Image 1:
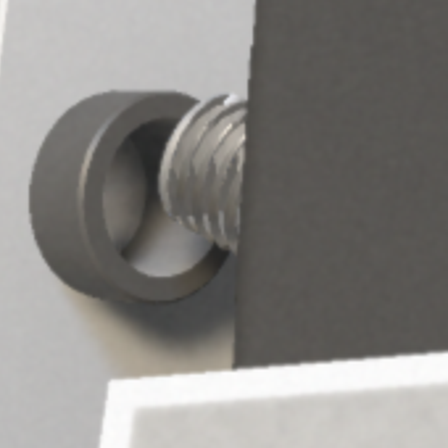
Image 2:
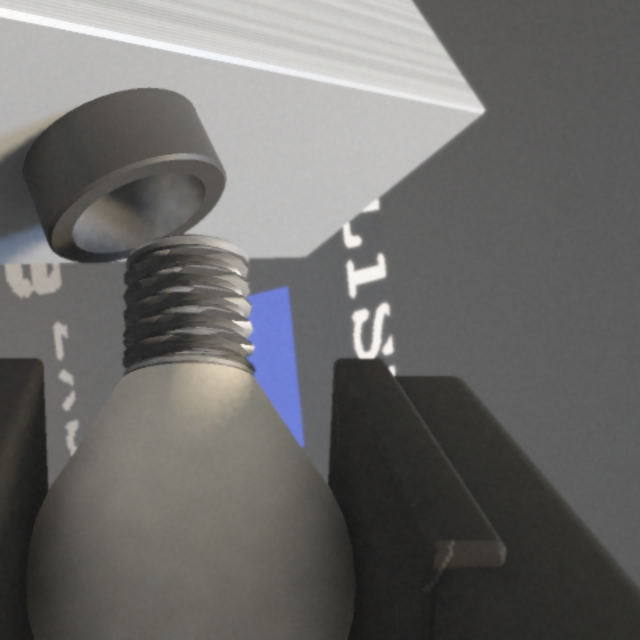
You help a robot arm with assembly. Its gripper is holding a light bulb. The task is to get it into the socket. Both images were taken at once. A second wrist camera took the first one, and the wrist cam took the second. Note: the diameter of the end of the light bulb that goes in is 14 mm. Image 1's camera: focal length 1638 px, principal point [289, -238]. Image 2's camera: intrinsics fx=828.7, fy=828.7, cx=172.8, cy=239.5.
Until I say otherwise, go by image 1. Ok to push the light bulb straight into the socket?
No. Tilt the light bulb's tail end 18.2° toward the top of the picture and 11.7° toward the viewer, pivoting on its leading end. Shift the light bulb 4 mm toward the bottom of the picture. Then guide it straight in.
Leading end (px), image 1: [205, 157]
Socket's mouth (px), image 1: [166, 196]
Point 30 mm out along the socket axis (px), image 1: [374, 206]
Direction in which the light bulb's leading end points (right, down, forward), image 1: [-0.75, -0.19, 0.64]
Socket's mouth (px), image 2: [140, 215]
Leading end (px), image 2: [187, 260]
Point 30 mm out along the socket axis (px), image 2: [250, 475]
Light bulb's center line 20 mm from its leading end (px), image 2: [188, 443]
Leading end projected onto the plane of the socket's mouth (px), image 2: [167, 214]
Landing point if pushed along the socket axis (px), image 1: [168, 157]
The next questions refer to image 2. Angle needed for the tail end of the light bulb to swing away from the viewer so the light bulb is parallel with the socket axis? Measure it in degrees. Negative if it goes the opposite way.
4.6
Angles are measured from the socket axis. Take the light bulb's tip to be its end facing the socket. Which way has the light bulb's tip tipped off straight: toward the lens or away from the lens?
Away from the lens, by 4.6°.
